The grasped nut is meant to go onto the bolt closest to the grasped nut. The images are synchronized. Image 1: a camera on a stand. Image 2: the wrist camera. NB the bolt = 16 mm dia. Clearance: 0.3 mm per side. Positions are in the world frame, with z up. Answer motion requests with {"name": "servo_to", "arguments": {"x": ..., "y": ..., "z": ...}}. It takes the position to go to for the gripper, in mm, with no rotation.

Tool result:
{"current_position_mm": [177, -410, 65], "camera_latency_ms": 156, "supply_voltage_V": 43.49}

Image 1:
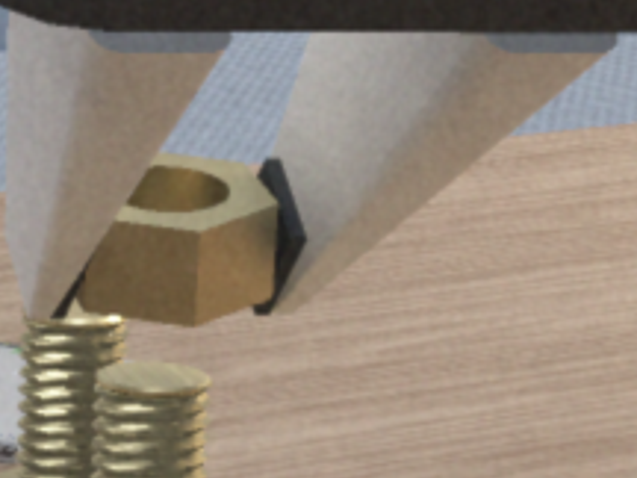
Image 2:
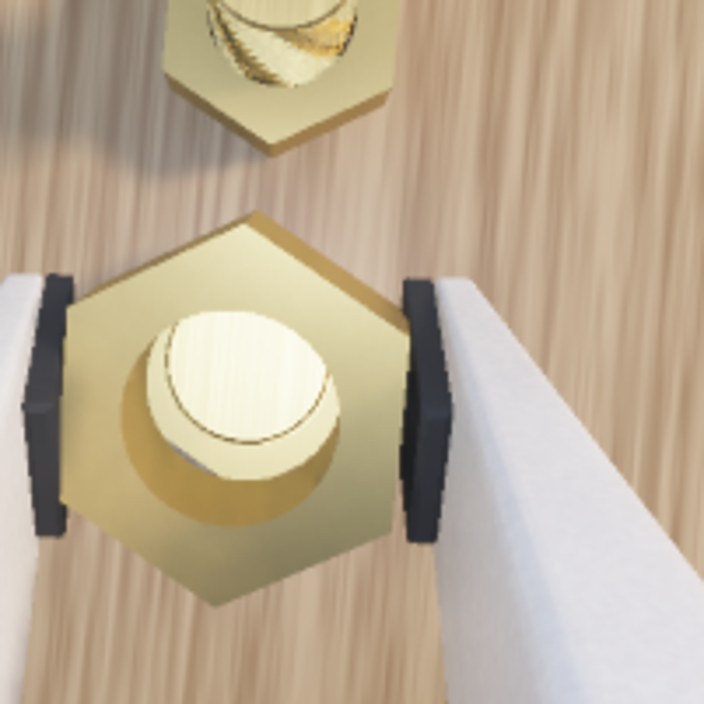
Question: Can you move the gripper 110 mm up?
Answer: {"name": "servo_to", "arguments": {"x": 177, "y": -410, "z": 175}}
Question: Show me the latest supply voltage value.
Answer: 43.49 V
